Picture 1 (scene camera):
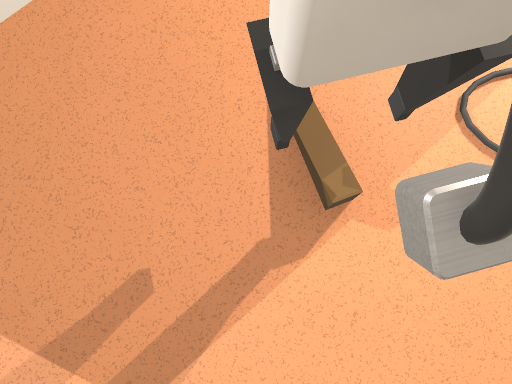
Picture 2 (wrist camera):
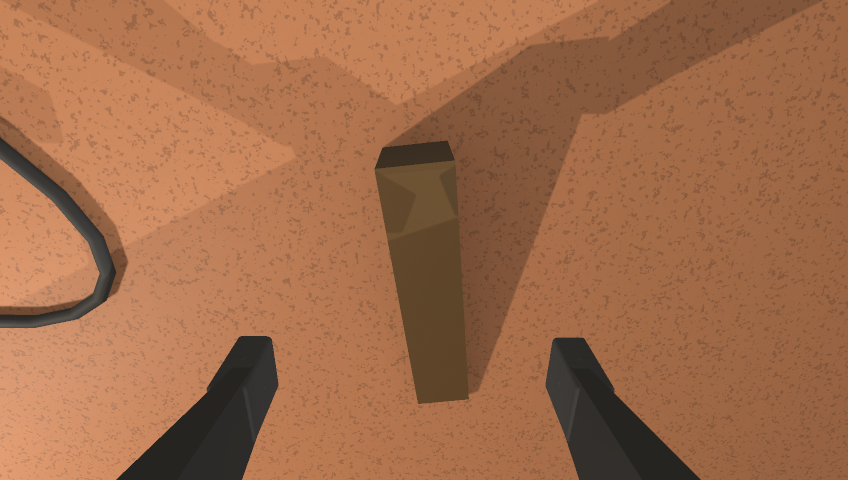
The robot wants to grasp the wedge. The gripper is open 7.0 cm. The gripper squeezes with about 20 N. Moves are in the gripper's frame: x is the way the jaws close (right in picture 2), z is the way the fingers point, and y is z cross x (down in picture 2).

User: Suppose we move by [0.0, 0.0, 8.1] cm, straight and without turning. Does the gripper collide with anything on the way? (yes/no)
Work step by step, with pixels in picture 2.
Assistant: Path of the gripper's tip: [413, 362] to [414, 239]
Height above the table: 6.2 cm to -1.8 cm
After 6.3 cm, a finger hits the table at [321, 239].
Answer: yes
